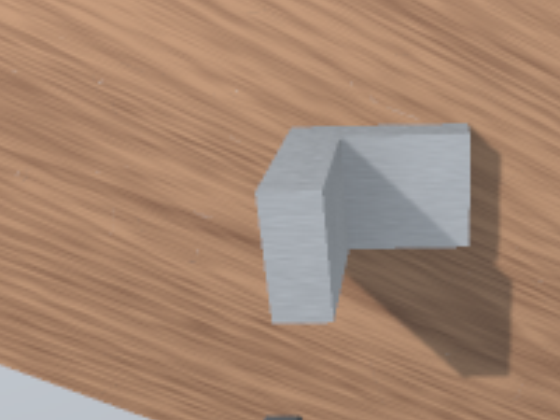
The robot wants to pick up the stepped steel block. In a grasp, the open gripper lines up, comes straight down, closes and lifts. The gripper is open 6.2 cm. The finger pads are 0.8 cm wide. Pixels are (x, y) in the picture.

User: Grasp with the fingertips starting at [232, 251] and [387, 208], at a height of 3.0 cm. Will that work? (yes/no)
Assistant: yes
